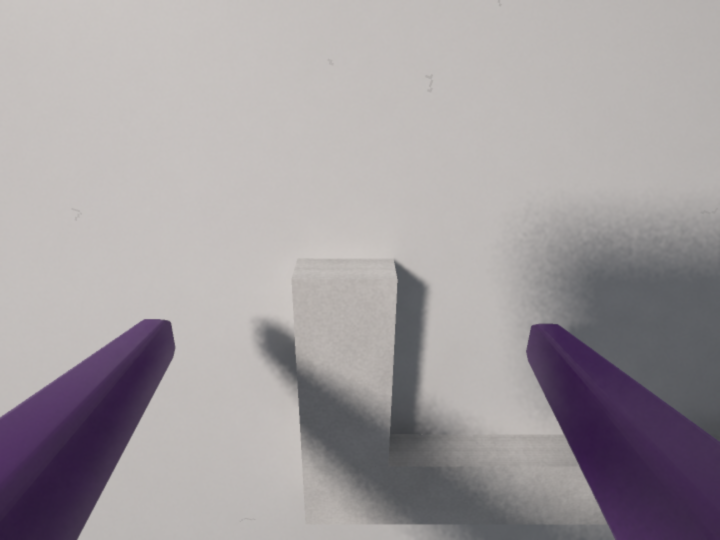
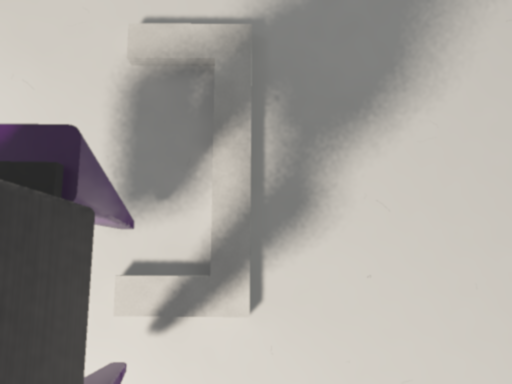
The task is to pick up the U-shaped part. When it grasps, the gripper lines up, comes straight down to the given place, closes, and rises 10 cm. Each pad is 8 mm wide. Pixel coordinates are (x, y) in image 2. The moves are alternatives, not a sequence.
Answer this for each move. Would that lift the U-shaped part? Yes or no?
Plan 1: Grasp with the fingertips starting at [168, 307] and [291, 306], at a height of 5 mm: No
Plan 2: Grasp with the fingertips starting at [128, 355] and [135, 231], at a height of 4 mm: Yes
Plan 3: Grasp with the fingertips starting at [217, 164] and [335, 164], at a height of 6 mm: No
